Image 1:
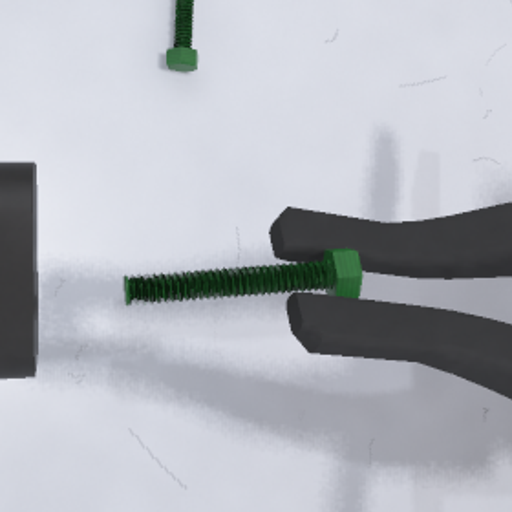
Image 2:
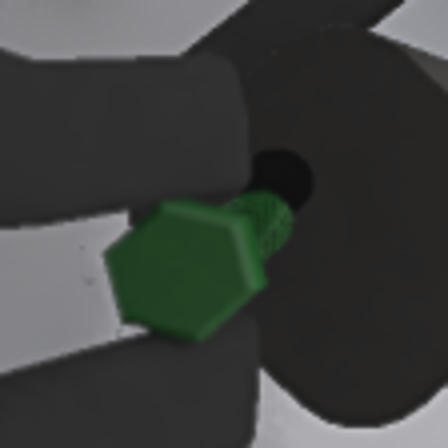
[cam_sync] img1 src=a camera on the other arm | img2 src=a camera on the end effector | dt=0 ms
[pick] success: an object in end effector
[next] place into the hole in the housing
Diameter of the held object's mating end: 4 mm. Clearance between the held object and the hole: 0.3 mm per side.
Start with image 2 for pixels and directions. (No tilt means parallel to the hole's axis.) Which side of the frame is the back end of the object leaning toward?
Right

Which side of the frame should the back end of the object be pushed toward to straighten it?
Left

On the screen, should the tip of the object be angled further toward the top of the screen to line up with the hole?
No

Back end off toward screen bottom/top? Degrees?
Toward screen bottom, 2.1°

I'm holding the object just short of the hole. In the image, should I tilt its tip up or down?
Down

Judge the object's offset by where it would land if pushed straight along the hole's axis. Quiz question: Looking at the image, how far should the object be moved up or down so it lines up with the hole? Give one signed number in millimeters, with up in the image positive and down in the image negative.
+2 mm

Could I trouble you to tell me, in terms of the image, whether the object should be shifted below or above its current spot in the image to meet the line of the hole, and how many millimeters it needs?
Above, 2 mm
